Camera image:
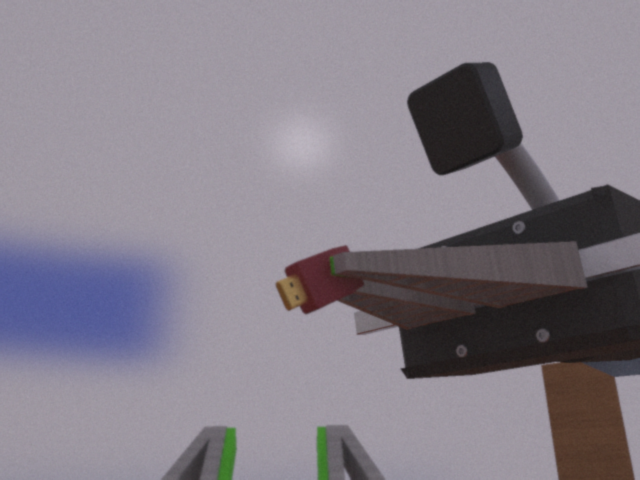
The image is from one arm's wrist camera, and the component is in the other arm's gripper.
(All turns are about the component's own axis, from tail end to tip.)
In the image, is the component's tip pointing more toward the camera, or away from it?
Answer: toward
